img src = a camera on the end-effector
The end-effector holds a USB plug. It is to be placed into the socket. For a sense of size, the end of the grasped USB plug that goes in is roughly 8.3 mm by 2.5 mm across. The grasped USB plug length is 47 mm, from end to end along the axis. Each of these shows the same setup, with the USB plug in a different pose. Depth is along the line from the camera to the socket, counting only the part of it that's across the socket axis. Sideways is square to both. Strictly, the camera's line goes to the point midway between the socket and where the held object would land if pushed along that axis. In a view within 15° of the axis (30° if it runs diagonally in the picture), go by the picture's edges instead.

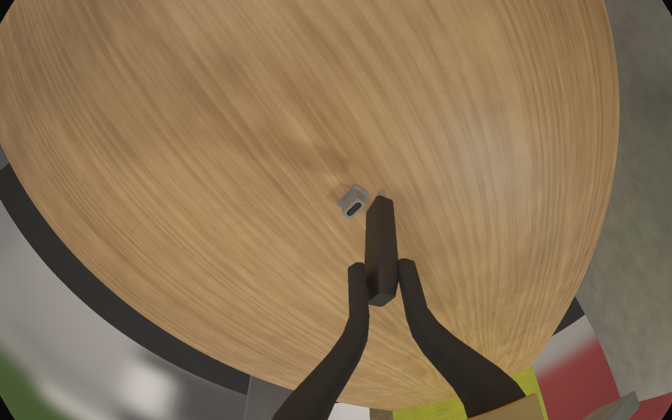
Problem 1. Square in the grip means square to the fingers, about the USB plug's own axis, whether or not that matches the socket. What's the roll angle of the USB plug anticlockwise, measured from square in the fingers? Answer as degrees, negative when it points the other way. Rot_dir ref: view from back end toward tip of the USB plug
-26
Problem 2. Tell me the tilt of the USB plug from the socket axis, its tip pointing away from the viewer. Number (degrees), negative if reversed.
-6
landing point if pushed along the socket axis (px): (376, 187)

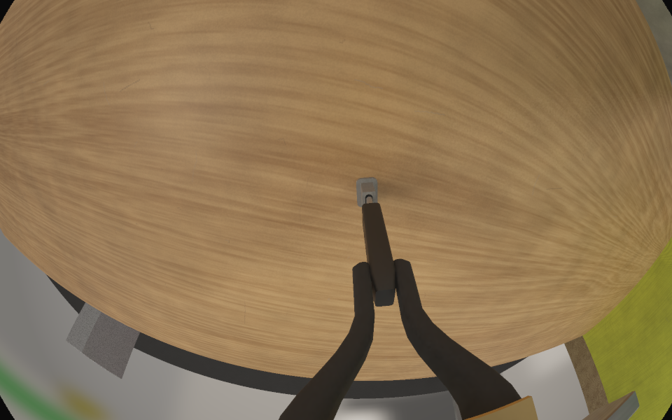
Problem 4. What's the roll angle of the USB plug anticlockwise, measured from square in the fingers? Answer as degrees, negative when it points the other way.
0
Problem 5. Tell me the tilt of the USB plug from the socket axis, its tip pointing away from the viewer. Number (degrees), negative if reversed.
0
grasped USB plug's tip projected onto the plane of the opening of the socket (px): (369, 203)

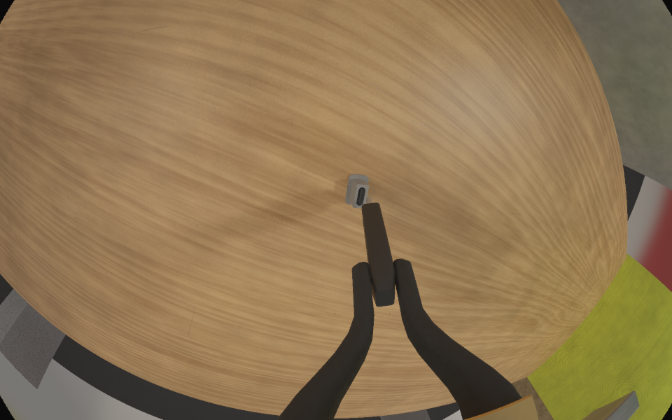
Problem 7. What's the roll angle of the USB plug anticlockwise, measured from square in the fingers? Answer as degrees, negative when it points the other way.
3
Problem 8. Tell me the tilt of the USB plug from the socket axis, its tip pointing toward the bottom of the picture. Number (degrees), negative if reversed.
-10
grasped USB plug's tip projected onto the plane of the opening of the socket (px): (365, 198)

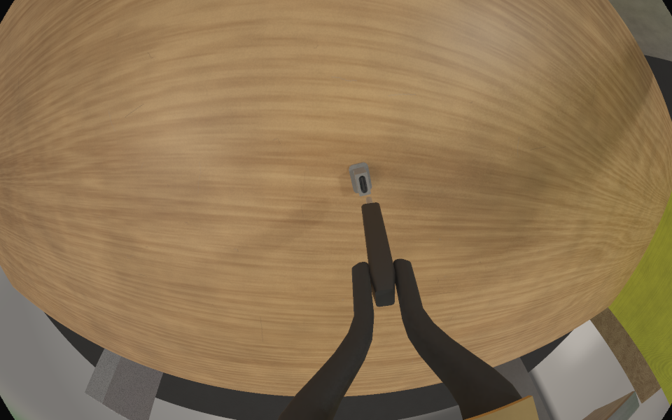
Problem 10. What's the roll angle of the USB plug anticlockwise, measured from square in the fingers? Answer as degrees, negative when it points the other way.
4
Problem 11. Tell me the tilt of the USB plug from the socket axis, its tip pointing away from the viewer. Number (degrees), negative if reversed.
-5
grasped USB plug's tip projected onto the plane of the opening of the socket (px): (364, 192)

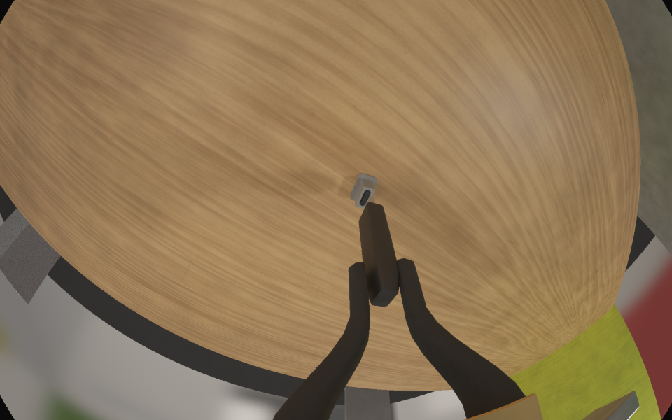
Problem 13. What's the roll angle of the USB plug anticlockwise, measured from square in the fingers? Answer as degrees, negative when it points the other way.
-22
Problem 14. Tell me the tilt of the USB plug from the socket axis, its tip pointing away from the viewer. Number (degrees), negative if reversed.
0
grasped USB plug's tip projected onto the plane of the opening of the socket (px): (367, 195)
